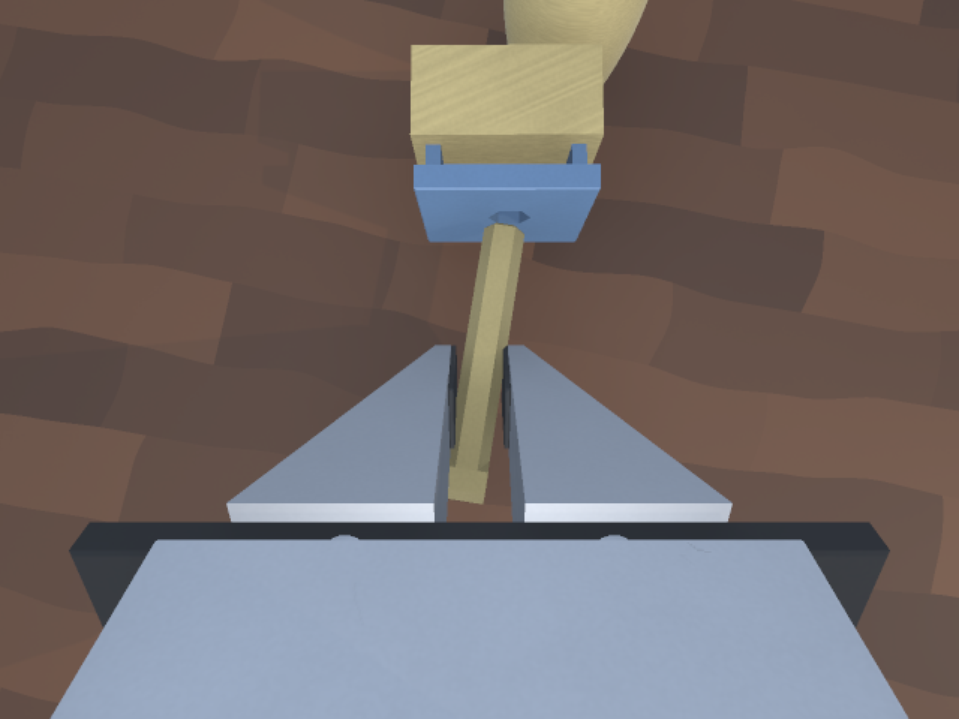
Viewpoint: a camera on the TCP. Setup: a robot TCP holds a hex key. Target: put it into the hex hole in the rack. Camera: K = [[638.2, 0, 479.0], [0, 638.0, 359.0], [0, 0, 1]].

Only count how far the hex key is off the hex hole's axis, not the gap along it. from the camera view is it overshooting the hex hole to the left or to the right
to the left

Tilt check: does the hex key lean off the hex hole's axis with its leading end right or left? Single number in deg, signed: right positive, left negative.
9

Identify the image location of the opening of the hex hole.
(509, 217)

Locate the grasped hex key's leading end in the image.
(504, 229)

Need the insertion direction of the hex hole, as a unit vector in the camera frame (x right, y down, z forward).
[0.00, -0.99, 0.12]

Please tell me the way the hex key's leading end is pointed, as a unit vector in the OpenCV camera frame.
[0.16, -0.98, 0.13]

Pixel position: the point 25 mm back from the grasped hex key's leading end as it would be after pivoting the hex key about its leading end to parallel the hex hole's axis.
(505, 341)

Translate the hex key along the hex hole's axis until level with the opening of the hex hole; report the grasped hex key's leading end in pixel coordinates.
(504, 219)
